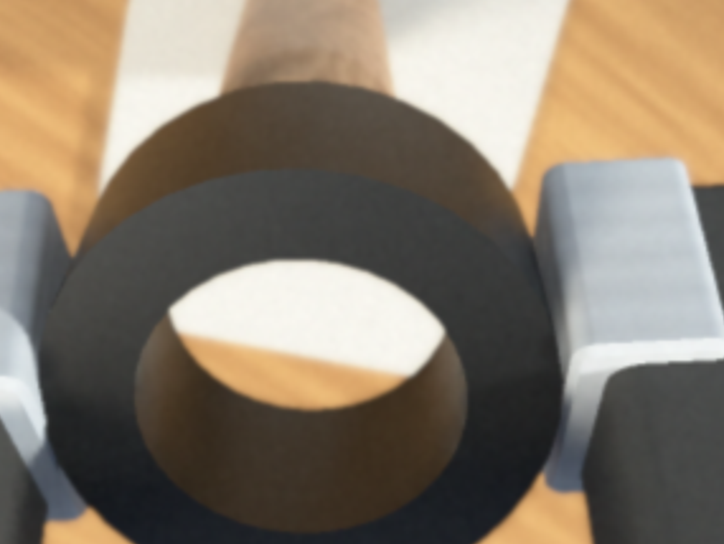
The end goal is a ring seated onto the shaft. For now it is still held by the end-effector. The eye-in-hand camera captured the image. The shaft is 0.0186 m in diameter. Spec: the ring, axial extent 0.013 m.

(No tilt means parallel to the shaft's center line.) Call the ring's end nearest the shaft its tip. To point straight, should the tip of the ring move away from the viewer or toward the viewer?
away
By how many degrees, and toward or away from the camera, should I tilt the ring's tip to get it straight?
6 degrees, away from the camera.
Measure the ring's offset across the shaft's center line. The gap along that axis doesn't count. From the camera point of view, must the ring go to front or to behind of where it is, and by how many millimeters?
To behind, 1.0 mm
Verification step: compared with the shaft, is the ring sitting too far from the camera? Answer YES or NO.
NO
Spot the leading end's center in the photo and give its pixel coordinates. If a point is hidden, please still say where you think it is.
[310, 291]
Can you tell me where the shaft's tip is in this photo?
[305, 150]
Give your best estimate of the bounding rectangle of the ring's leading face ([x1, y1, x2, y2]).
[82, 80, 535, 468]
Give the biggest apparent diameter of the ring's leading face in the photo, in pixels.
453 px
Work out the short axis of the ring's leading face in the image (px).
387 px
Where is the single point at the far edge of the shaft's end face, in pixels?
[302, 222]
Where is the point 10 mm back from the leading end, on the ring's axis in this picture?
[303, 375]
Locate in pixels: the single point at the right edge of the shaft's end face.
[382, 153]
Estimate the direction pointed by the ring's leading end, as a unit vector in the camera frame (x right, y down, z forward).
[-0.01, -0.48, 0.88]
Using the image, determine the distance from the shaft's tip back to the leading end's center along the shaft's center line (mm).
33.1 mm
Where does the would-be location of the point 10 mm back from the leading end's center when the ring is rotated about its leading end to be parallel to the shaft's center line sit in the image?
[308, 360]
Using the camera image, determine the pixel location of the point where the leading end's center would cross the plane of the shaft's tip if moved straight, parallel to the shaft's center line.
[314, 140]
